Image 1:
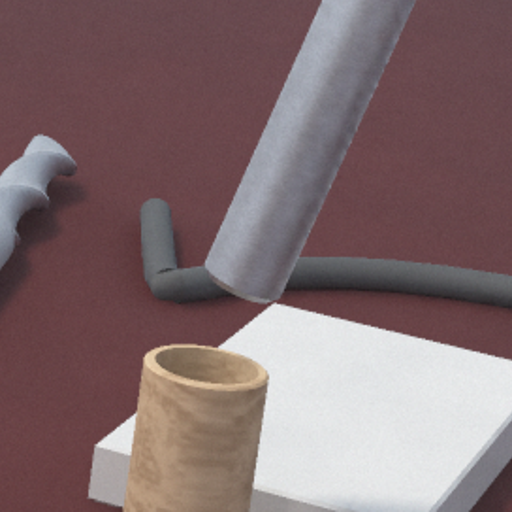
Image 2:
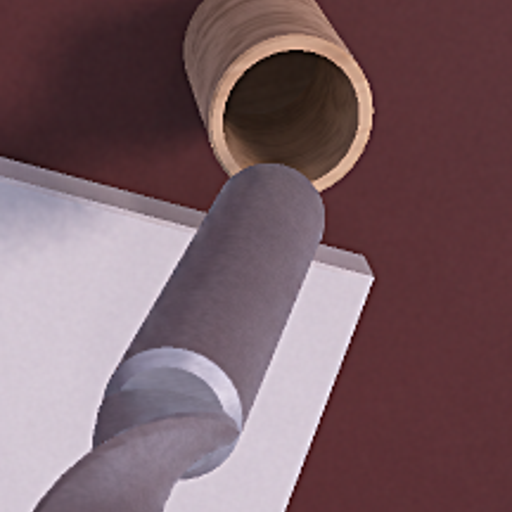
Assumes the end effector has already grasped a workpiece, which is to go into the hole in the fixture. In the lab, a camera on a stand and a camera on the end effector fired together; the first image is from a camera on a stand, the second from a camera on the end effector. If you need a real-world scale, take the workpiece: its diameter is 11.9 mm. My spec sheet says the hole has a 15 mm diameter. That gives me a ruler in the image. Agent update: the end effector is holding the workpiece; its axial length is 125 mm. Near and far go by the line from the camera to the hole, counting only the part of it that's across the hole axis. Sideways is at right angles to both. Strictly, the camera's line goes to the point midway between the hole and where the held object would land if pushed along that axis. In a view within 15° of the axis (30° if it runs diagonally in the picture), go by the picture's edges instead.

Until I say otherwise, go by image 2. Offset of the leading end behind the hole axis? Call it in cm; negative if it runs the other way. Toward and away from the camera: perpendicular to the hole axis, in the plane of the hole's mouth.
0.54

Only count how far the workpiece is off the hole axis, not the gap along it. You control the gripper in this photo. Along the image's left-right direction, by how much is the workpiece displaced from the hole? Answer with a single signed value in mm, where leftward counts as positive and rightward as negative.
+6.0 mm

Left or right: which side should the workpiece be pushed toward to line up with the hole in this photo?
right

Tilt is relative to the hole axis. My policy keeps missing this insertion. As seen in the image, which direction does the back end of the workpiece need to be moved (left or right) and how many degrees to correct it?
Right, 14 degrees
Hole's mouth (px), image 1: [206, 365]
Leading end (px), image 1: [239, 287]
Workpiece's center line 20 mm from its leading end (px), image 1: [294, 164]
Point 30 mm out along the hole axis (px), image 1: [235, 164]
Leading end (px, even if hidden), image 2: [270, 215]
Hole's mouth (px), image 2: [290, 119]
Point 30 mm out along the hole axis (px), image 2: [331, 201]
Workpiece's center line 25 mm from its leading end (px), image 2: [231, 293]
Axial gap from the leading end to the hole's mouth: 1.00 cm
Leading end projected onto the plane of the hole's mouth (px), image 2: [259, 187]
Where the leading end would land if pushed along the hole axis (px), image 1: [229, 352]

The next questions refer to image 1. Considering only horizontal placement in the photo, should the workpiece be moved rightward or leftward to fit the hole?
It should be moved leftward.

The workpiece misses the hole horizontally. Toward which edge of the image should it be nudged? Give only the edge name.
left

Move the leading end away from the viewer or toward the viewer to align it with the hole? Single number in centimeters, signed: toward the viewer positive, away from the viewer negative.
0.75

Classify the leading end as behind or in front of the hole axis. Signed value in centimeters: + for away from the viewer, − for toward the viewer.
0.75
